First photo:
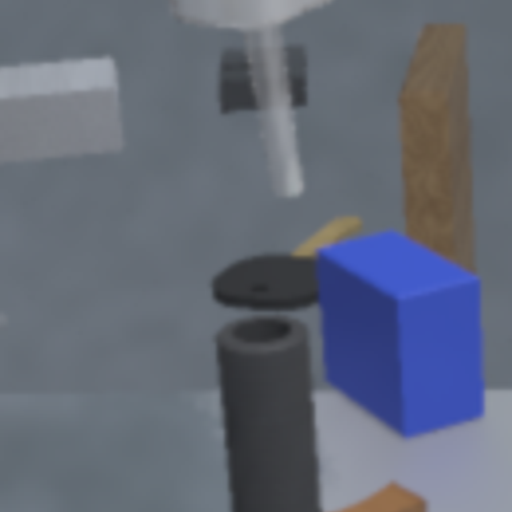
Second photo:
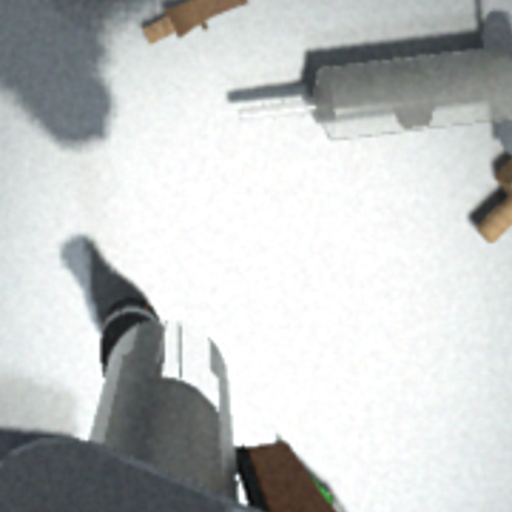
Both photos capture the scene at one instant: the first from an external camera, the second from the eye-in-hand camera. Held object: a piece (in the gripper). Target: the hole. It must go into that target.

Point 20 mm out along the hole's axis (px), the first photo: [247, 156]
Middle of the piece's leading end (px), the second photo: [172, 327]
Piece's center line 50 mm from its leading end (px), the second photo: [160, 463]
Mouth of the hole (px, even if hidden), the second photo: [134, 463]
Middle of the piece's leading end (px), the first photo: [288, 191]
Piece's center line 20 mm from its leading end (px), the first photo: [262, 31]

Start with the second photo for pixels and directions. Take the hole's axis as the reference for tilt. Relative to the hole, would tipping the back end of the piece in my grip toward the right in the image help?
Yes
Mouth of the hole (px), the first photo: [261, 330]

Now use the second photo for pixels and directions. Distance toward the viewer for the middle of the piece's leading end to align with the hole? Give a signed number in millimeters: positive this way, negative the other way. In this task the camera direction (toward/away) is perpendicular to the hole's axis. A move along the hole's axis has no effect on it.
-27.3

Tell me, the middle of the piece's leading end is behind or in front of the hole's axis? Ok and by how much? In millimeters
In front, 27.3 mm
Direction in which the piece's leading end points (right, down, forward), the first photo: [0.15, 0.89, 0.42]
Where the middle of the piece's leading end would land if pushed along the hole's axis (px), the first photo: [292, 240]
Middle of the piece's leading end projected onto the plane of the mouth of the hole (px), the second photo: [170, 316]
